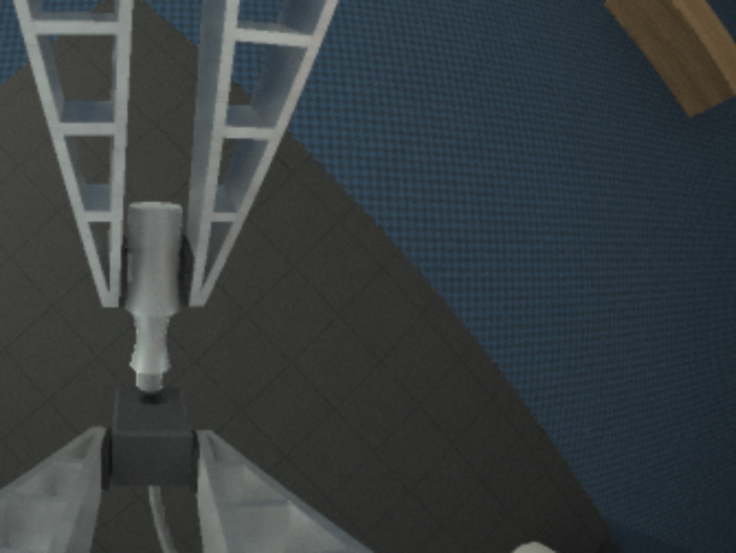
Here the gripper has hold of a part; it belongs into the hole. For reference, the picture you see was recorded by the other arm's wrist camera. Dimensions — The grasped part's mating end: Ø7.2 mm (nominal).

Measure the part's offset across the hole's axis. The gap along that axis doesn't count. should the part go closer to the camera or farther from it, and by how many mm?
closer to the camera, 4.6 mm

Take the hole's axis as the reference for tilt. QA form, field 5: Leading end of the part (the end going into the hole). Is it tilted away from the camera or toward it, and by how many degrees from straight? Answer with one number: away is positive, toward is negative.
8°

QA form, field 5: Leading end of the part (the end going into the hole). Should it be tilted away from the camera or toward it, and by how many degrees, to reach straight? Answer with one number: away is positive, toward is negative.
-8°

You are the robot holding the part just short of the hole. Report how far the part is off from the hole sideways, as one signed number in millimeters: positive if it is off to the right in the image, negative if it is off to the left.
-1.1 mm
